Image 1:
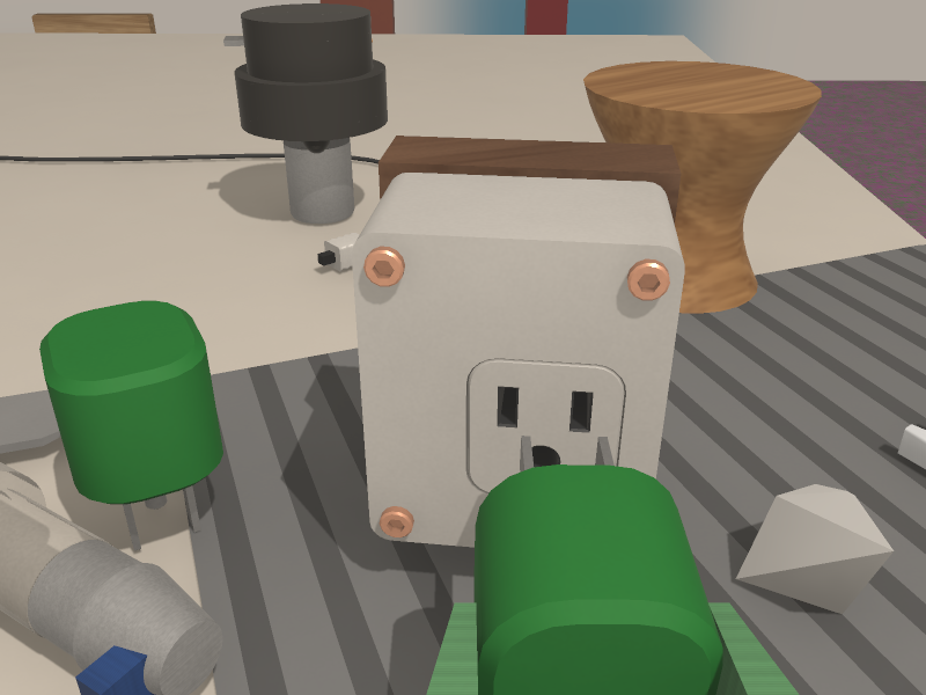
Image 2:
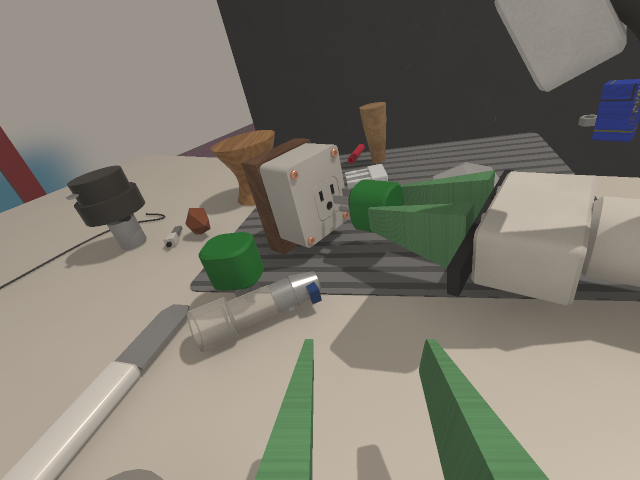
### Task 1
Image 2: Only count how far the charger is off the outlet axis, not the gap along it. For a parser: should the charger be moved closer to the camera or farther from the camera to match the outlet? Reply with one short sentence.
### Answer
It should be moved closer to the camera.
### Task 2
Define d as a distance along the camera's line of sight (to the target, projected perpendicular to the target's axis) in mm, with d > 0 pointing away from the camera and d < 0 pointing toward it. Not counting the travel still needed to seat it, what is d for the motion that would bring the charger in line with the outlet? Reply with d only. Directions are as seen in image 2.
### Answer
-4
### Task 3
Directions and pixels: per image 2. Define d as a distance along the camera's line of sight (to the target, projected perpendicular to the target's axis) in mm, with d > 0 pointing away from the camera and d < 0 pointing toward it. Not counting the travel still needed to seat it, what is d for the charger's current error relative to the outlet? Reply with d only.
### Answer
4
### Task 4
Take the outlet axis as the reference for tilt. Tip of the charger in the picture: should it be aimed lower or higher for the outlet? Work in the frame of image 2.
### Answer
higher
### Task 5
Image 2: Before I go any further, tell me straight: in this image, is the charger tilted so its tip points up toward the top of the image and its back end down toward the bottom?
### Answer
No
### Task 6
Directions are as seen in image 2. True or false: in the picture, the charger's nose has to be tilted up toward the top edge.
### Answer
True
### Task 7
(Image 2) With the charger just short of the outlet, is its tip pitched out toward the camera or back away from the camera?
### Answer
Out toward the camera
